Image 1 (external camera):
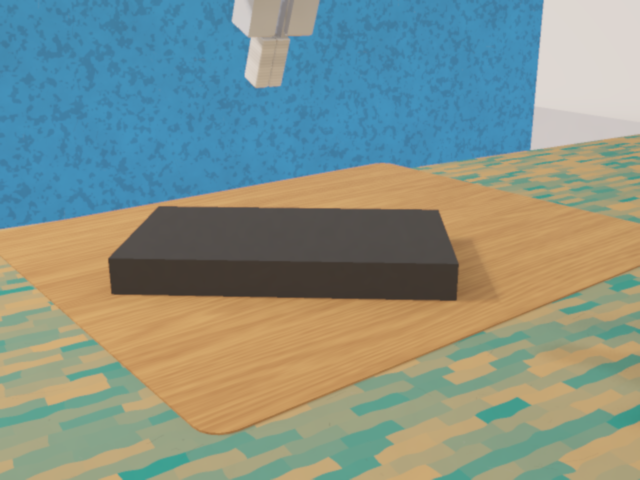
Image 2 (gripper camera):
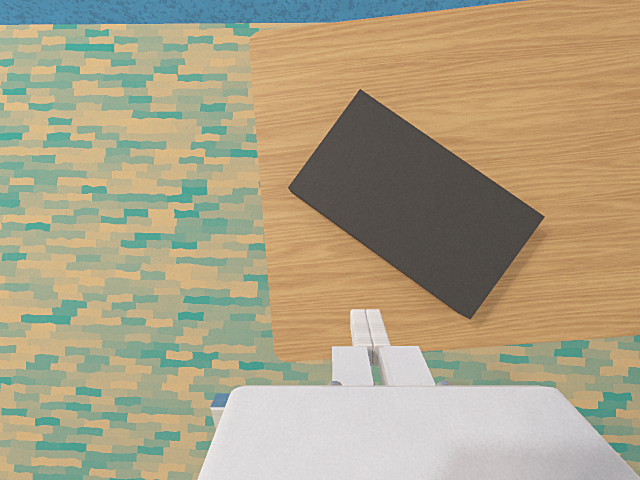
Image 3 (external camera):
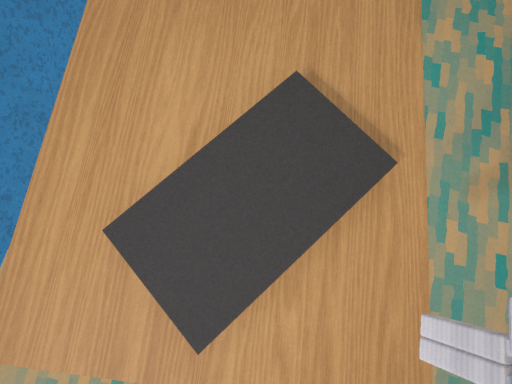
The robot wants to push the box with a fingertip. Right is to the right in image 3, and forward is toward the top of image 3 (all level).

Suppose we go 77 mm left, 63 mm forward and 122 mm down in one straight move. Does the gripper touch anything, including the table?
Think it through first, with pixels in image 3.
Path of the gripper's tip: [431, 337] to [240, 215]
Height above the table: 134 mm to 12 mm
After 141 mm, a finger hits the box at [255, 224].
Answer: Yes.
